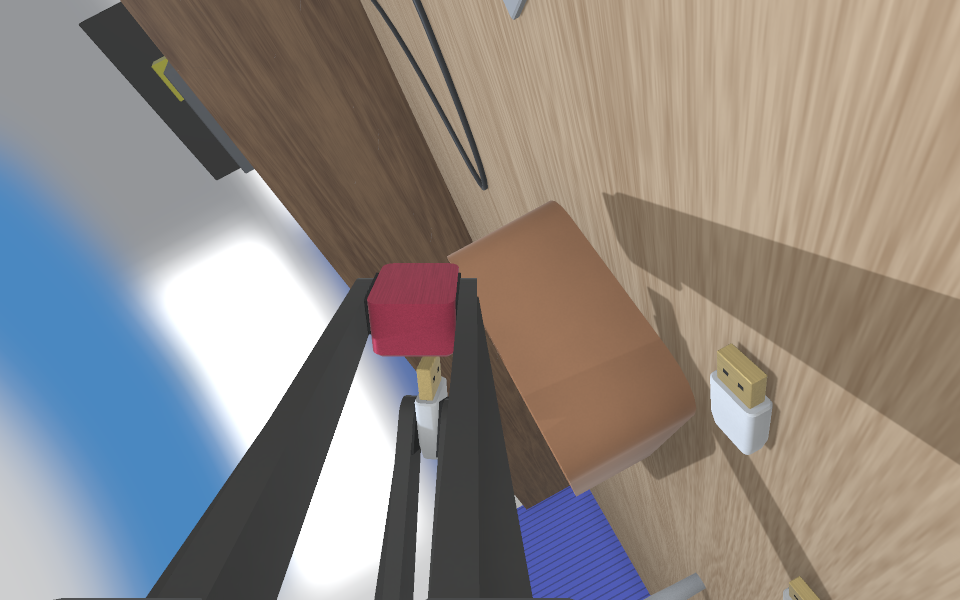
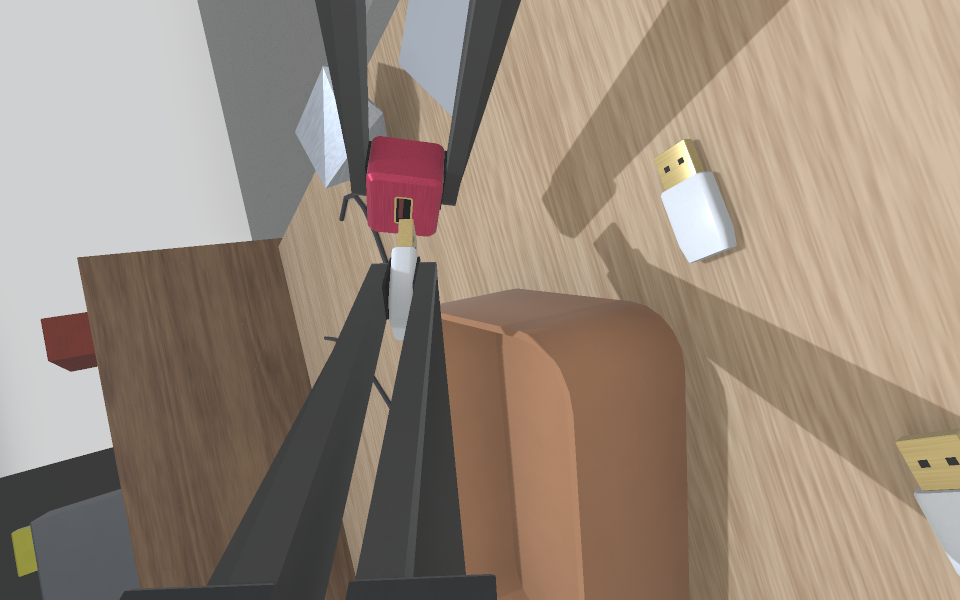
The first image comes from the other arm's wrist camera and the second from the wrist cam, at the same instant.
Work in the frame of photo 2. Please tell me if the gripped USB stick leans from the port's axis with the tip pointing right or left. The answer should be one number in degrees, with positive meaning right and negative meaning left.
-2
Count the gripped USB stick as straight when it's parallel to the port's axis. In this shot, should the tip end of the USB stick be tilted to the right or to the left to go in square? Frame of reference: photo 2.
It should be tilted to the right.
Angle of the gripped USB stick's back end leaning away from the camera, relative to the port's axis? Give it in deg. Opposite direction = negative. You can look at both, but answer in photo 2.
0
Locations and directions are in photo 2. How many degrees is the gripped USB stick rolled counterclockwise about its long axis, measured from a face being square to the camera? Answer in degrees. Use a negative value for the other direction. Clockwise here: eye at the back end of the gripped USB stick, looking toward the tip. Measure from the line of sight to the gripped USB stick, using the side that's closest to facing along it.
9
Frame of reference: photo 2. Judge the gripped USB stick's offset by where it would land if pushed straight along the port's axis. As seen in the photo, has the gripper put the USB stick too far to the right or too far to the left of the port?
It has put it too far to the right.
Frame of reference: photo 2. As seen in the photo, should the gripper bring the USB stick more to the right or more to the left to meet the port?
It should bring it more to the left.
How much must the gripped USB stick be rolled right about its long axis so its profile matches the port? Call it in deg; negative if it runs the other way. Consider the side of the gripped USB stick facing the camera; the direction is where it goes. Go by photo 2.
10
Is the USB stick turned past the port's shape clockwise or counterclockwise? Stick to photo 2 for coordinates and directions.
counterclockwise
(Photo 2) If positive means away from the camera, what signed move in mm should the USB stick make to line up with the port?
+1.2 mm
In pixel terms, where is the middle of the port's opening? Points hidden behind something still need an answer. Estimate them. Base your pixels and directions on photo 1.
(419,333)
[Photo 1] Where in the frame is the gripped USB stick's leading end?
(428,359)
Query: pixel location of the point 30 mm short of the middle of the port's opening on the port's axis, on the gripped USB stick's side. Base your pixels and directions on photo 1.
(424,408)
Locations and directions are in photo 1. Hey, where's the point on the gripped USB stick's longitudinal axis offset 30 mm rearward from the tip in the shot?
(434,431)
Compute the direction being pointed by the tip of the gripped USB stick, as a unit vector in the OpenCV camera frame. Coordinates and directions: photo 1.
[-0.03, -0.89, -0.45]
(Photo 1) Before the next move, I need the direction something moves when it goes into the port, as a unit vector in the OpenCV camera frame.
[0.00, -0.89, -0.45]
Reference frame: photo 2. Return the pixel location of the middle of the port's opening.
(403,211)
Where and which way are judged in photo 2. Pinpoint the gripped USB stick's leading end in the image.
(408,230)
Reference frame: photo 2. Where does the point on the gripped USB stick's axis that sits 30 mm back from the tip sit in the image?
(404,310)
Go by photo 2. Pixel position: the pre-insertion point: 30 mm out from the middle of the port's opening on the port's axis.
(396,286)
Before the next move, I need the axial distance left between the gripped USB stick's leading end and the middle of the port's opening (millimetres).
8.9 mm
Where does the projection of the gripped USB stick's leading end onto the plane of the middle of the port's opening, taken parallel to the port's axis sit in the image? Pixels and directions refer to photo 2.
(410,209)
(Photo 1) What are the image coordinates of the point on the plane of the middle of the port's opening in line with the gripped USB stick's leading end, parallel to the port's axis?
(426,335)
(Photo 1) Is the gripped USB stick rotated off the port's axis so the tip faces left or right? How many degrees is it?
left, 2 deg
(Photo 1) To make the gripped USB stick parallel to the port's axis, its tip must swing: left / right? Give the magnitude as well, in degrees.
right, 2 deg
